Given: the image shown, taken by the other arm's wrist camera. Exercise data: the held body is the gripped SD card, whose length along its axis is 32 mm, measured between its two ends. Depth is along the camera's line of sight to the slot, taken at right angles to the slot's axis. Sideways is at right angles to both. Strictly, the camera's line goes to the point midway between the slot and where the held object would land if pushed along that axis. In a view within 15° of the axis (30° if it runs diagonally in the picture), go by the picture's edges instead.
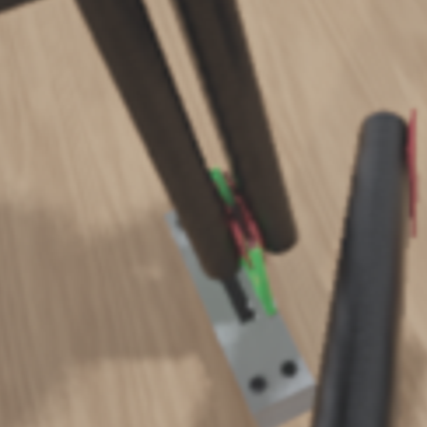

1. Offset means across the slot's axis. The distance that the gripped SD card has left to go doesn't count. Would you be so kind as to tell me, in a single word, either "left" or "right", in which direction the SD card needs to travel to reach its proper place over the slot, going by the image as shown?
left

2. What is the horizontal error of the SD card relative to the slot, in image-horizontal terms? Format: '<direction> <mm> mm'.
right 5.8 mm

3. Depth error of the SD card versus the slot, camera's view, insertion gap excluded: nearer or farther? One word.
nearer

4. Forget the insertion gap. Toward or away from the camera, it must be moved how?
Away from the camera

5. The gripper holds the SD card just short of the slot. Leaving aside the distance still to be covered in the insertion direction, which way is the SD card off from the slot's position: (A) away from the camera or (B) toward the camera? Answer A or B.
B
